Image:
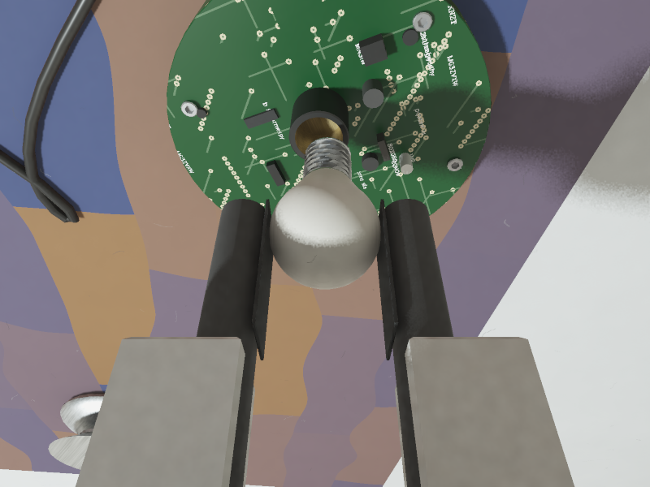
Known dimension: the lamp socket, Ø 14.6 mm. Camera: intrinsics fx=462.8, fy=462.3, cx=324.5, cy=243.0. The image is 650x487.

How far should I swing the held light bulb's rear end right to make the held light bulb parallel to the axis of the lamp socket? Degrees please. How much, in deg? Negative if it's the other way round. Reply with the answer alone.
0
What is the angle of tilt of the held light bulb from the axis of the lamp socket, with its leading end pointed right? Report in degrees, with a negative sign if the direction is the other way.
0
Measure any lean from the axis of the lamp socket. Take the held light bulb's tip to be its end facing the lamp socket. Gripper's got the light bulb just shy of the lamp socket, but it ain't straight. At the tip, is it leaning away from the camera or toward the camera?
Toward
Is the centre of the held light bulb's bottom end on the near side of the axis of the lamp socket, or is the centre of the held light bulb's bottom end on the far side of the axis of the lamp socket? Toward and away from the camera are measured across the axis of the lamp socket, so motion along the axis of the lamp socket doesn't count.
Far side
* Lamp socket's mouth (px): (318, 138)
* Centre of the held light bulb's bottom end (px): (328, 155)
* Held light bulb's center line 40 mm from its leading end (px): (324, 261)
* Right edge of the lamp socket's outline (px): (342, 139)
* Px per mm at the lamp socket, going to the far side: 2.9
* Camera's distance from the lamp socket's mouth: 14.4 cm
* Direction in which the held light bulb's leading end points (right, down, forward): [0.03, -0.77, 0.64]
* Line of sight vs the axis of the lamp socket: 32°
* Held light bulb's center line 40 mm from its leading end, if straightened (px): (325, 252)
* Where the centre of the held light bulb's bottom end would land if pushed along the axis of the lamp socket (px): (328, 143)
